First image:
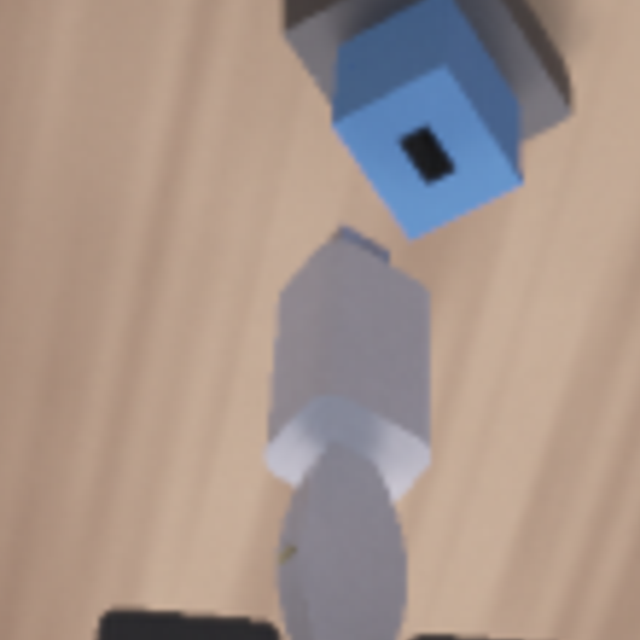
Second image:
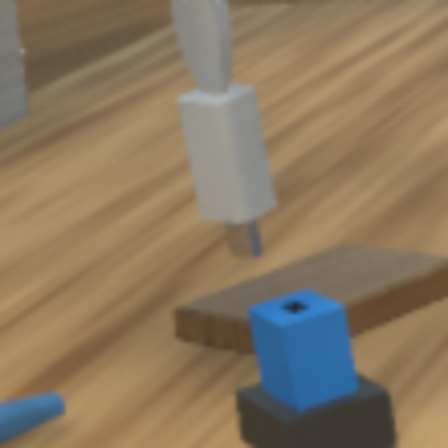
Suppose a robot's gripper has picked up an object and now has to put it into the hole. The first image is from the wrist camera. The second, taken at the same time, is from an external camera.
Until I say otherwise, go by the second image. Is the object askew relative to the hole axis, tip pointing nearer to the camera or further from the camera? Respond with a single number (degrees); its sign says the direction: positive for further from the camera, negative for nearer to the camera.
3
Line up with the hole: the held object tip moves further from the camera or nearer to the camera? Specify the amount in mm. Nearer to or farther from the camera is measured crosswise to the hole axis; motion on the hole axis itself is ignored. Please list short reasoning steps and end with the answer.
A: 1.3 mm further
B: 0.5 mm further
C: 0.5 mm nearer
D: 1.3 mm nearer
The second image: tip at (246, 255), hole at (294, 307)
The first image: tip at (356, 247), hole at (427, 155)
Let g be the gap along the axis, d the offset away from the second image's camera, and s the offset to the right in the second image
s ≈ -4.8 mm
In the second image it looks 7.6 mm out along the axis: 0.95 g + 0.31 d = 7.6
In the first image it looks 6.1 mm out along the axis: 0.5 g - 0.86 d - 0.15 s = 6.1
Solving: g = 8.4 mm, d = -1.3 mm
Answer: A
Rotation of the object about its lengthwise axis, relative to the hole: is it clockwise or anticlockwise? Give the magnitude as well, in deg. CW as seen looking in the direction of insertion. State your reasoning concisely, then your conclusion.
Across its tip, its midline runs from (241, 258) to (252, 251)
Matched to the hole, that would run from (239, 257) to (254, 252)
So it's rolled about 24° anticlockwise
Answer: 24° anticlockwise
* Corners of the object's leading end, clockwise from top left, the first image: (341, 221), (391, 250), (371, 272), (322, 244)
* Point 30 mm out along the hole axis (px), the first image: (422, 409)
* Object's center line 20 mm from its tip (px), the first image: (348, 437)
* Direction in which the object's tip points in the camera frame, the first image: [0.06, -0.66, 0.75]
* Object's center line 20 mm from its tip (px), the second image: (218, 107)
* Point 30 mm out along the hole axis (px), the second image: (253, 84)
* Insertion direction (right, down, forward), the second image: [0.19, 0.97, 0.17]
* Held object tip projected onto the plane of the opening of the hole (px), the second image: (258, 317)
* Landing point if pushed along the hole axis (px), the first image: (360, 182)
